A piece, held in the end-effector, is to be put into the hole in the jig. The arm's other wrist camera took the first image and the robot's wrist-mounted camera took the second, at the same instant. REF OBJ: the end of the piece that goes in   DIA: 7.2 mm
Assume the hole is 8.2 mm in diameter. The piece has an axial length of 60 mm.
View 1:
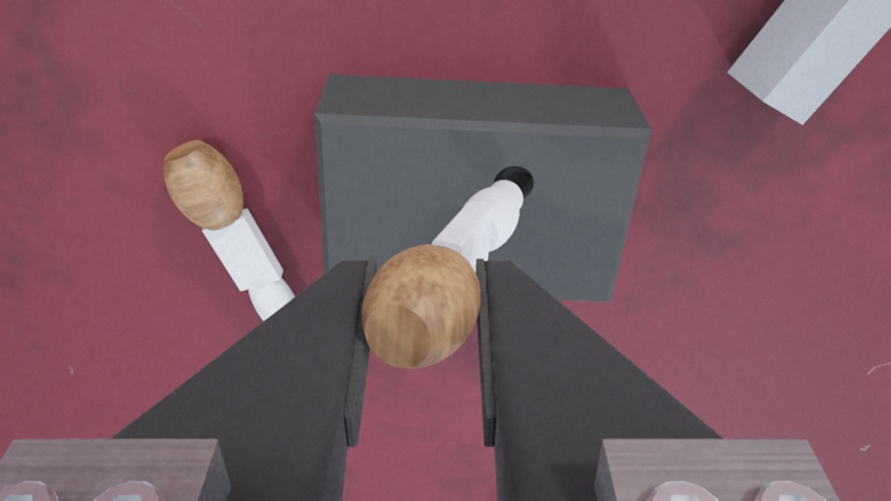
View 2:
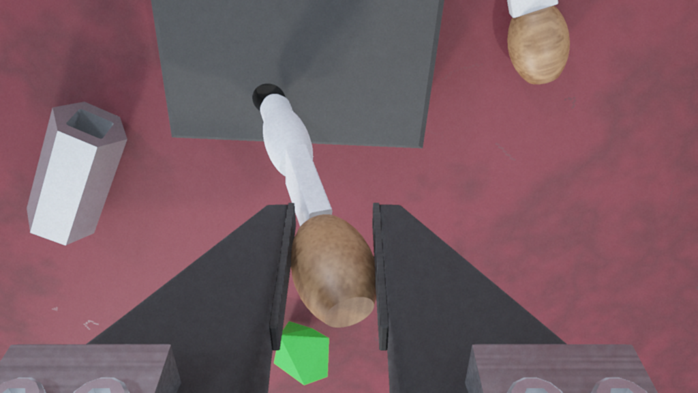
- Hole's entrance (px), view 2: [269, 99]
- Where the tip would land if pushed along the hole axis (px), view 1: [505, 186]
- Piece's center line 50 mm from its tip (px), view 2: [332, 265]
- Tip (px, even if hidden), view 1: [507, 195]
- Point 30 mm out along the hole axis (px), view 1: [527, 271]
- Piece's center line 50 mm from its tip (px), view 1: [424, 301]
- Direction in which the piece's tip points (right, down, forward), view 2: [-0.30, -0.70, 0.65]
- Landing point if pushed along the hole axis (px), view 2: [275, 96]

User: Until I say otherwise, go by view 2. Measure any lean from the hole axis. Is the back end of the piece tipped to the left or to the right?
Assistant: right

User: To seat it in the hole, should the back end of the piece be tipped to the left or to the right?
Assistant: left

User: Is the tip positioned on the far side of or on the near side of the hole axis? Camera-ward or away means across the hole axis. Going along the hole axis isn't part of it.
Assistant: Near side

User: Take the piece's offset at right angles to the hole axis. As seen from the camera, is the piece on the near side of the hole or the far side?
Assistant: near

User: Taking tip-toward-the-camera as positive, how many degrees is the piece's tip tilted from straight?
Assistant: 6 degrees

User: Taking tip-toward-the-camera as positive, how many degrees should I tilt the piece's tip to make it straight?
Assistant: -6 degrees
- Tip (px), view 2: [273, 103]
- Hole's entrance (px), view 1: [513, 183]
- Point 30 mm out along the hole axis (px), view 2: [251, 162]
